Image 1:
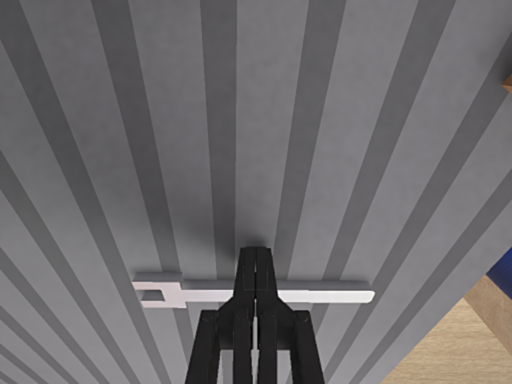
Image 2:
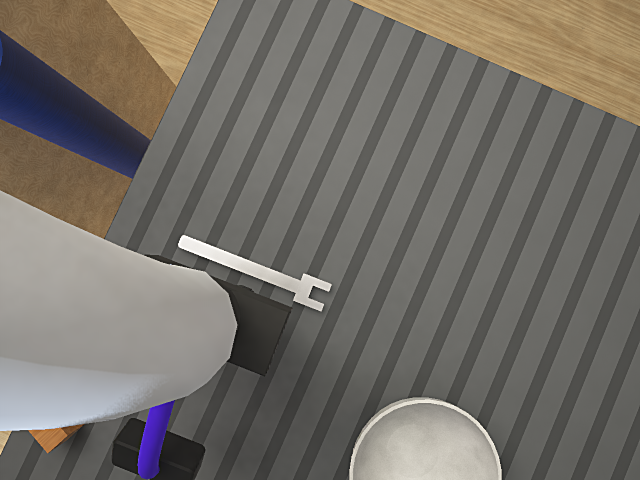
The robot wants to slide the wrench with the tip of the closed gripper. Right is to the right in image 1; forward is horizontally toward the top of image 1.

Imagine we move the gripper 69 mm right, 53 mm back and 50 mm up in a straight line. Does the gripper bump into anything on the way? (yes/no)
no
